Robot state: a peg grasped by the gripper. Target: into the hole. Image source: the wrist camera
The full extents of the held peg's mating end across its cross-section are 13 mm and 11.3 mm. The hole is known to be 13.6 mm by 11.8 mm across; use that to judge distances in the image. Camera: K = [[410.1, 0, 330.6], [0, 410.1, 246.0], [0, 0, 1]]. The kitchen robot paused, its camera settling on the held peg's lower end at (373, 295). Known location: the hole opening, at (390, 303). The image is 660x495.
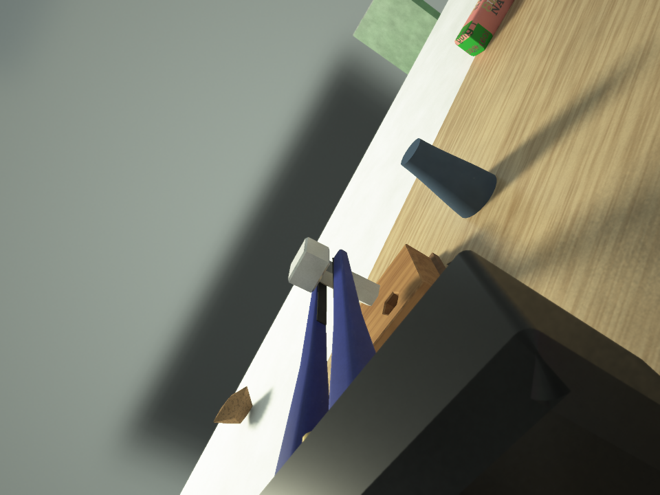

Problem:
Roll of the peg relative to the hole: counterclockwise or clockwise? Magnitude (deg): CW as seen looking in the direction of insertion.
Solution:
0°

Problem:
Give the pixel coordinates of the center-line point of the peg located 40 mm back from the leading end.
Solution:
(303, 261)

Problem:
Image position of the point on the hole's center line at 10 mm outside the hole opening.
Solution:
(374, 294)

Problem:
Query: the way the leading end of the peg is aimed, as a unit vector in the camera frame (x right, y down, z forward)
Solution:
[0.88, 0.44, 0.19]

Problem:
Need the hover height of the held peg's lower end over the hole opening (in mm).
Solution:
10.1 mm

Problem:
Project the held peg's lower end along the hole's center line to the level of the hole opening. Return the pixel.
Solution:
(389, 304)
